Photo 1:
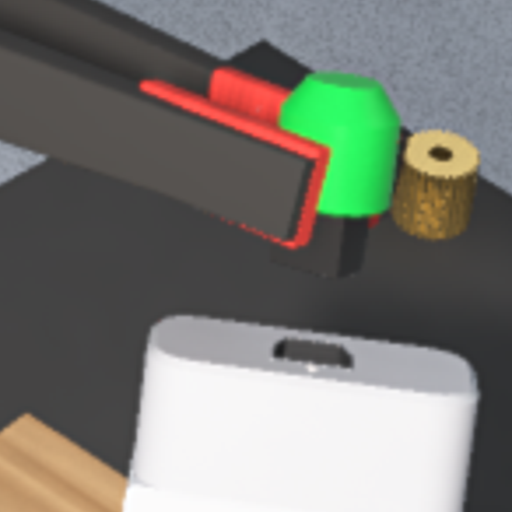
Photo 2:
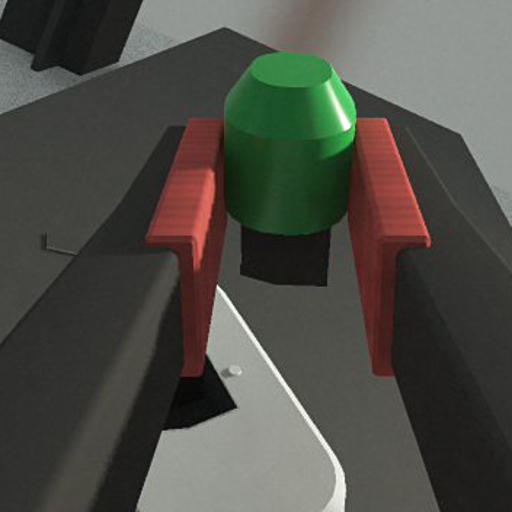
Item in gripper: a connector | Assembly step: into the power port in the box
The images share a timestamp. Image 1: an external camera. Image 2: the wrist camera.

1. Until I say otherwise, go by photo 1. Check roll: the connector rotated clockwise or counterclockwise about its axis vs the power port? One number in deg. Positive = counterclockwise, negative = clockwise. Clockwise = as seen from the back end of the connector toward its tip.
-29

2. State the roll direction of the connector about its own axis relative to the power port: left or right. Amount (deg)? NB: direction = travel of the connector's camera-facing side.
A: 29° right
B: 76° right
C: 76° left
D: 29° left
D

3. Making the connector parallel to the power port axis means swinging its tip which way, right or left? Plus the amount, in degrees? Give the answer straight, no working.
0°

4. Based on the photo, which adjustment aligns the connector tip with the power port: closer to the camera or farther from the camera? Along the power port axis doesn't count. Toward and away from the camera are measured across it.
Farther

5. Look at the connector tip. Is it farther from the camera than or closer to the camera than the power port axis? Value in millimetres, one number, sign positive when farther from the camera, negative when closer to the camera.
-18.0
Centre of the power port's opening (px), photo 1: [312, 352]
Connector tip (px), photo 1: [321, 264]
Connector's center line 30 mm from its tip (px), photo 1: [342, 102]
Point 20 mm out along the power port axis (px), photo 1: [326, 249]
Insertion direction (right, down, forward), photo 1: [-0.08, 0.97, 0.21]
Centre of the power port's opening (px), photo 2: [180, 392]
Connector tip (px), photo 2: [283, 258]
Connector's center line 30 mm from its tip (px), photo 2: [290, 93]
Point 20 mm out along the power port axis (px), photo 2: [178, 297]
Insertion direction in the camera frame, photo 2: [-0.04, 0.91, 0.40]
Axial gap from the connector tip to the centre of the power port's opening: 21.9 mm
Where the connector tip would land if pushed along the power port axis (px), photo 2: [279, 359]
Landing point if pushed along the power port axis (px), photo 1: [306, 380]

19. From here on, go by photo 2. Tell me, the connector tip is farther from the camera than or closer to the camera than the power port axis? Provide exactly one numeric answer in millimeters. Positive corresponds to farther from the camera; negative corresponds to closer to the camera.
6.8

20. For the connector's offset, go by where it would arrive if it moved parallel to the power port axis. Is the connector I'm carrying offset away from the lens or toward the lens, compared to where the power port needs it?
It's offset away from the lens.
